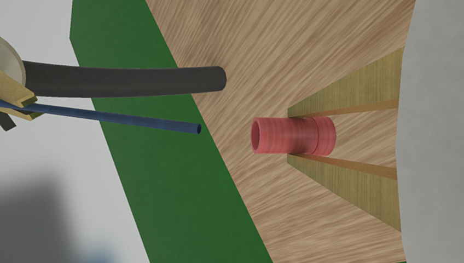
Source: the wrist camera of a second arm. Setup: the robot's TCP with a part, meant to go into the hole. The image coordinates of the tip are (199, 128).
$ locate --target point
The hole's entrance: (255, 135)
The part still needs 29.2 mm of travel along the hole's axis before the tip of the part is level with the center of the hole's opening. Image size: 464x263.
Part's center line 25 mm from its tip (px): (157, 123)
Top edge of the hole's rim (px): (255, 120)
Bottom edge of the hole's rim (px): (255, 150)
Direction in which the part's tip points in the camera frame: [0.95, 0.12, -0.28]
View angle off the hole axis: 73°
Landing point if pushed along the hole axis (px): (253, 129)
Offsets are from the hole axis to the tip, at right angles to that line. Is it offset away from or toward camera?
Away
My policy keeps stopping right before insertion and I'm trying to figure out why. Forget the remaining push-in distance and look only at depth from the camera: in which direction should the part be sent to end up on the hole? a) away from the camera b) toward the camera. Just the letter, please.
b
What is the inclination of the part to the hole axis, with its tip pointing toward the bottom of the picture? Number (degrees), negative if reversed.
6
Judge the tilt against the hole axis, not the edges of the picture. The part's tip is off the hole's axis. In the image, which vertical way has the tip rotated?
Down
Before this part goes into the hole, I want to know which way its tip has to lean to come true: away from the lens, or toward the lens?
Away from the lens
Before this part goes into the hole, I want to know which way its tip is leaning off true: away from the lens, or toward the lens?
Toward the lens
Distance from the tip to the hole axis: 5.3 mm
